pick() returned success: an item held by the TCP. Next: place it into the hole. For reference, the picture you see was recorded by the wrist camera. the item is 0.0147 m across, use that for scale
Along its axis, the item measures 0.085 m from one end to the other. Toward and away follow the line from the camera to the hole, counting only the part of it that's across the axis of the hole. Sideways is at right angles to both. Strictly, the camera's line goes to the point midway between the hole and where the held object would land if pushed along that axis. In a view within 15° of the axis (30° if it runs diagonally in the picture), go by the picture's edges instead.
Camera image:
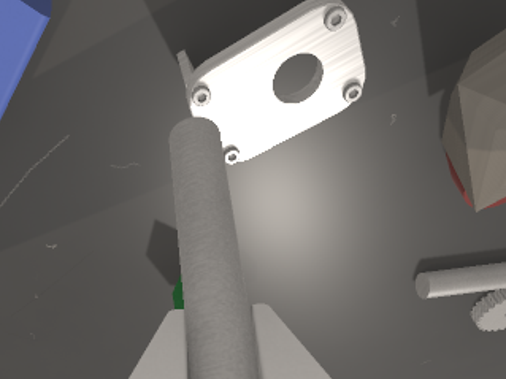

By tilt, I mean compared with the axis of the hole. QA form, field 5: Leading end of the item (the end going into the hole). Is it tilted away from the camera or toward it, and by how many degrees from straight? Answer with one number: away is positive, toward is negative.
-7°

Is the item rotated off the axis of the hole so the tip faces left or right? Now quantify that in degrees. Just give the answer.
right, 7°

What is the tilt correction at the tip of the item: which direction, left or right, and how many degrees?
Left, 7°
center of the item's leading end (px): (194, 138)
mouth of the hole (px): (297, 79)
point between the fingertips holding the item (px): (217, 311)
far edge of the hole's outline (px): (304, 100)
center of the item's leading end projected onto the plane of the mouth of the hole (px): (184, 98)
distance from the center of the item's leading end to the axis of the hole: 35.8 mm
